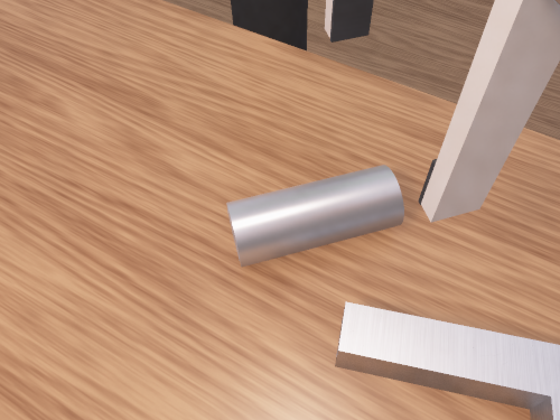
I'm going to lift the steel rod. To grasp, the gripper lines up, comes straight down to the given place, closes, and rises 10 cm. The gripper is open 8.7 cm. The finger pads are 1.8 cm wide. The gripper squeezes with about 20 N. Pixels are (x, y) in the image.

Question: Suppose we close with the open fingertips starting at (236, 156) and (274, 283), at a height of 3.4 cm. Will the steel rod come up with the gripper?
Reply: No
